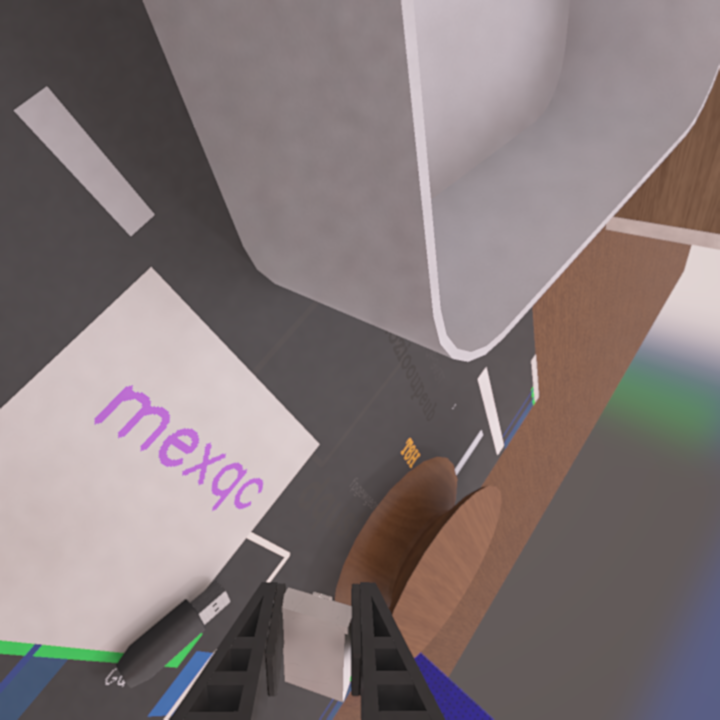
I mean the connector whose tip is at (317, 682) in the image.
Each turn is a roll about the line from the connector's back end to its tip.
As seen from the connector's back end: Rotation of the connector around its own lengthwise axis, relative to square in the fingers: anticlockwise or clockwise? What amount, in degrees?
clockwise, 19°
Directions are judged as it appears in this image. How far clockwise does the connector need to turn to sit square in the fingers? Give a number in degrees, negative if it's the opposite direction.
-19
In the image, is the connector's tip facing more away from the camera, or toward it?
away
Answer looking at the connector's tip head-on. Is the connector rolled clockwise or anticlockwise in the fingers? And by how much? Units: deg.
anticlockwise, 19°
